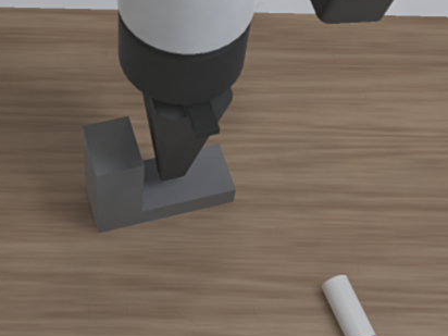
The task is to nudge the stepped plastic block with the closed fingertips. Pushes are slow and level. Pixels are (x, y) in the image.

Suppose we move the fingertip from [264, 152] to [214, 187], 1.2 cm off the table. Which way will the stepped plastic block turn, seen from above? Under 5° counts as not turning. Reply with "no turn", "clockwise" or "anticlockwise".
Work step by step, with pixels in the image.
In the image, it goes mostly left.
The center of mass is at [135, 178]. Projected to the push's height, it's at [135, 189].
The push's line passes below the center of mass.
Pushing left, below the center of mass, turns it clockwise.
Answer: clockwise
